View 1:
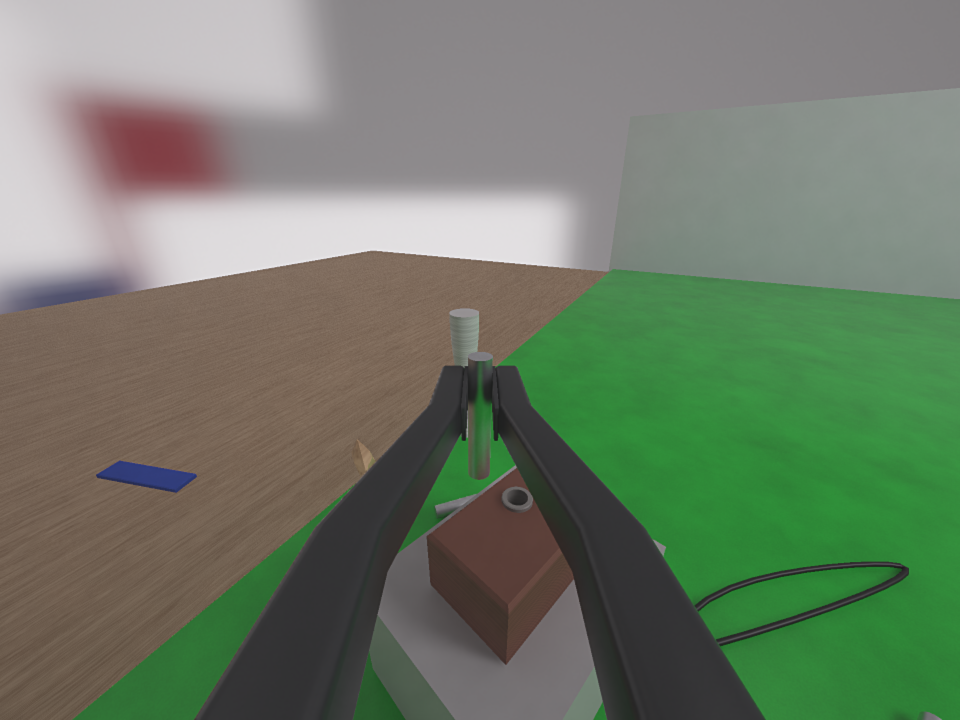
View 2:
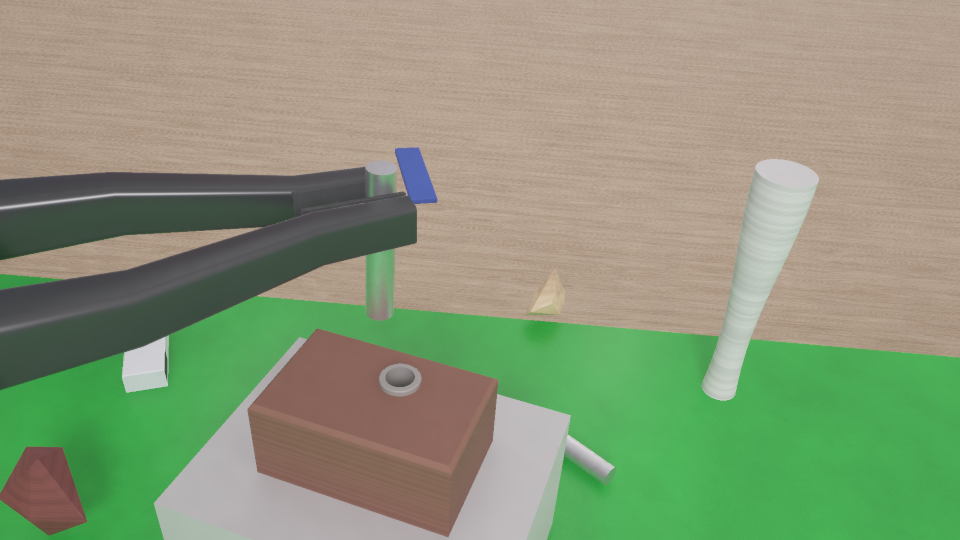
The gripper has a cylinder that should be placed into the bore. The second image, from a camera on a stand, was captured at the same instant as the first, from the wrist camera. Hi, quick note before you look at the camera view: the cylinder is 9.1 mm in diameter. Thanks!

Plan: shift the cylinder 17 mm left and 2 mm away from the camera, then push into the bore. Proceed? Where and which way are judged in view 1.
No. That move goes the wrong way. Move the cylinder 17 mm right and 2 mm away from the camera. Then slide it straight in.

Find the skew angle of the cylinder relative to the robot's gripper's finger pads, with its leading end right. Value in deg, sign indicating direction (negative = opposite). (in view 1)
-1
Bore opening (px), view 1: (517, 497)
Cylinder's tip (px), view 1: (478, 472)
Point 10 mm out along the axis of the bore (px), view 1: (518, 479)
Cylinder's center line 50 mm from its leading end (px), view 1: (480, 362)
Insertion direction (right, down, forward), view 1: [0.00, 0.91, 0.41]
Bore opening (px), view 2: (400, 377)
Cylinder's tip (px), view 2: (379, 311)
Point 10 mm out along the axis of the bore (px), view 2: (400, 353)
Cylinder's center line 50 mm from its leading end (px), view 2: (381, 175)
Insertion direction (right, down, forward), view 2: [-0.06, 0.82, 0.57]
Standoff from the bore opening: 15 mm
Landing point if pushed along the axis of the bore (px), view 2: (380, 346)
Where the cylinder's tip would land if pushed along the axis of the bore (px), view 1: (479, 498)

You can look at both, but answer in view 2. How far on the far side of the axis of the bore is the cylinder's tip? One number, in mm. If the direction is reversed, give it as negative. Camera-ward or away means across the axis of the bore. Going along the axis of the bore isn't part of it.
16

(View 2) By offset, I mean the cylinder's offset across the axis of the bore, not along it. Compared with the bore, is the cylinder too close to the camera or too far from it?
Too far

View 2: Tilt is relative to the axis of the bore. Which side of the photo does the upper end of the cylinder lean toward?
The right.

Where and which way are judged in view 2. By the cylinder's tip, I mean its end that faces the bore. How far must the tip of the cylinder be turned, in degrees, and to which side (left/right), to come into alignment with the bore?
2 degrees, right
